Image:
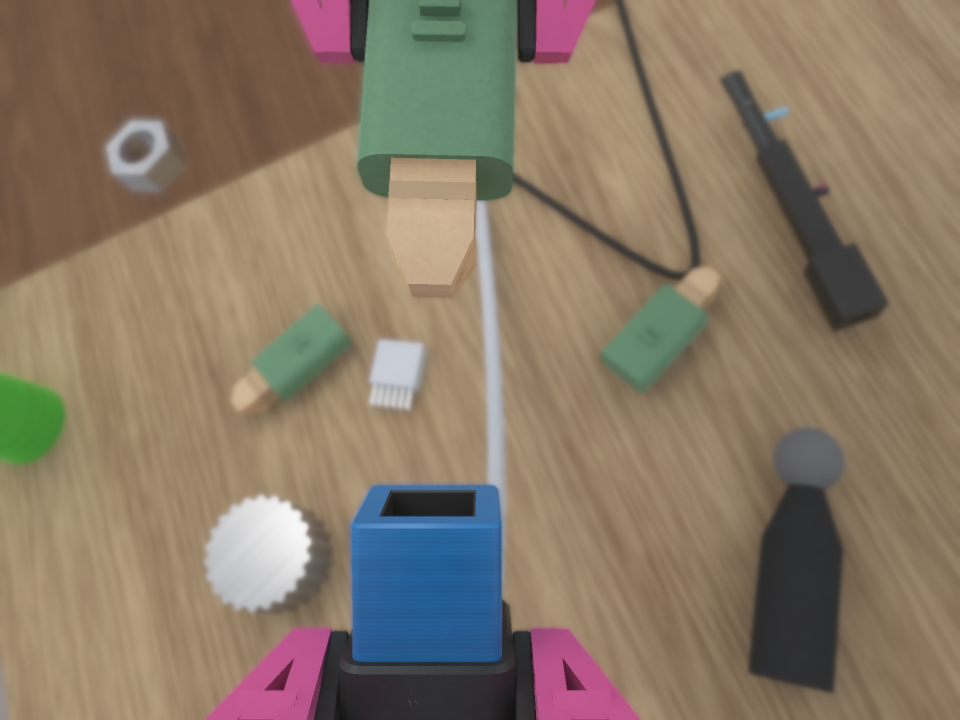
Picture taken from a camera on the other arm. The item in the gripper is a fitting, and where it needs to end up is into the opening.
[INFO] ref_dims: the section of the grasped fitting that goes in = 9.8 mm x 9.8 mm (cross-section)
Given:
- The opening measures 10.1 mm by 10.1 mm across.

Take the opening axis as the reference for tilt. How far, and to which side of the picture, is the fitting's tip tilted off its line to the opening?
3.0° to the left

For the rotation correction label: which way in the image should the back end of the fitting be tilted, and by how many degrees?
Left, 3.0°

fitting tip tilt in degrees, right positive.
-3.0

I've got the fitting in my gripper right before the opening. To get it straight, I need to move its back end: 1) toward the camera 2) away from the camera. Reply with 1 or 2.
1

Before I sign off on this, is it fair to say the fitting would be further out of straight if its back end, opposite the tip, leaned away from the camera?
Yes

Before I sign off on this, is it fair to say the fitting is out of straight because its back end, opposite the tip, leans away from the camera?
Yes

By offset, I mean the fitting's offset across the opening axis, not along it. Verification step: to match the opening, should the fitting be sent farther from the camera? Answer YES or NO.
NO

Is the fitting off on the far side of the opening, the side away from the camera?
Yes

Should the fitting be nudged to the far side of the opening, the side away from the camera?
No
